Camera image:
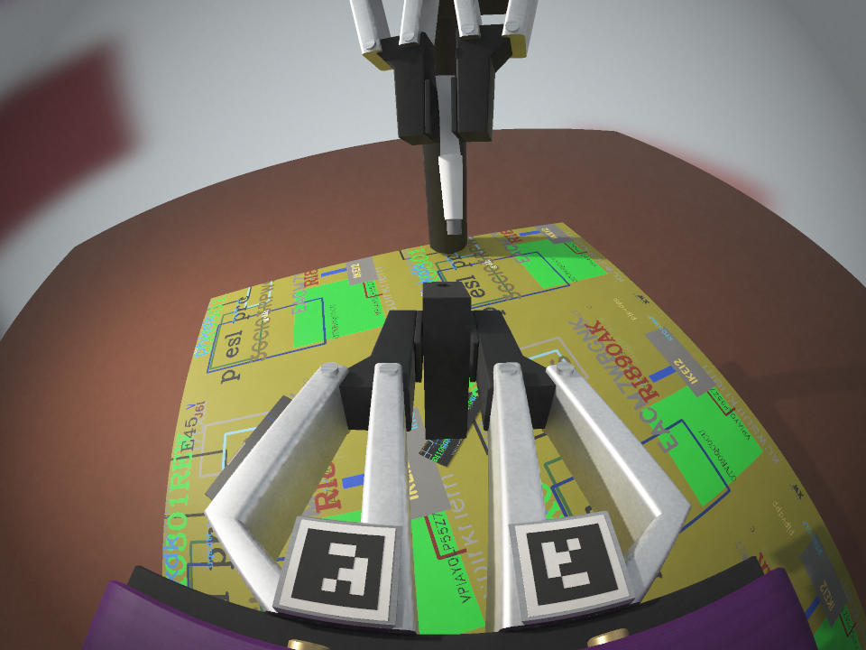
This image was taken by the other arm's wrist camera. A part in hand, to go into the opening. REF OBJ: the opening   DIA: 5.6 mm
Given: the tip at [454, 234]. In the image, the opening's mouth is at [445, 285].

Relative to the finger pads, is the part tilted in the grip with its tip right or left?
Right
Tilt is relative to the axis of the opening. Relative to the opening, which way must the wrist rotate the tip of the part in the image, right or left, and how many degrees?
Left, 3 degrees
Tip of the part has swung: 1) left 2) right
2
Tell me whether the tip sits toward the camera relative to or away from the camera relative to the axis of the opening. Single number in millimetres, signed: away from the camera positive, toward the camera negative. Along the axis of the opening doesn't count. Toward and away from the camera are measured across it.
4.8
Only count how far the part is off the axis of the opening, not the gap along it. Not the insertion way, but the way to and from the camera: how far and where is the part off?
4.8 mm too far from the camera
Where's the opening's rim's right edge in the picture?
[453, 285]
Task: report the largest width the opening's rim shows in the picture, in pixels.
16
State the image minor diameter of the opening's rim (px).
3
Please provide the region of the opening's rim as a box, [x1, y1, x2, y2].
[437, 283, 453, 286]
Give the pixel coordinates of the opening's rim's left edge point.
[437, 285]
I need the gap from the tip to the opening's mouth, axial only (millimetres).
17.5
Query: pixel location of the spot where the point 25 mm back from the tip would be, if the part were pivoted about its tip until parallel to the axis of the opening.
[454, 165]
